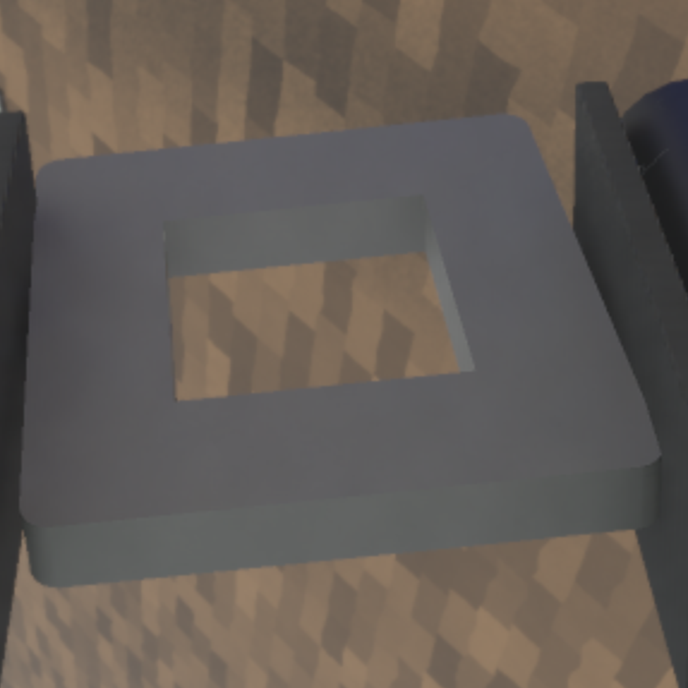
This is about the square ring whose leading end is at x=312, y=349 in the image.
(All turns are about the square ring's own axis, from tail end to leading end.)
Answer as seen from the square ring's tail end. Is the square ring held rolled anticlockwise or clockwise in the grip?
Anticlockwise
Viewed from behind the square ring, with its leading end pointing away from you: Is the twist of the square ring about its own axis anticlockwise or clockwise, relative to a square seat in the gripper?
Anticlockwise
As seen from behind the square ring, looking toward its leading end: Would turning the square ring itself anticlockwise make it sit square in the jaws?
No
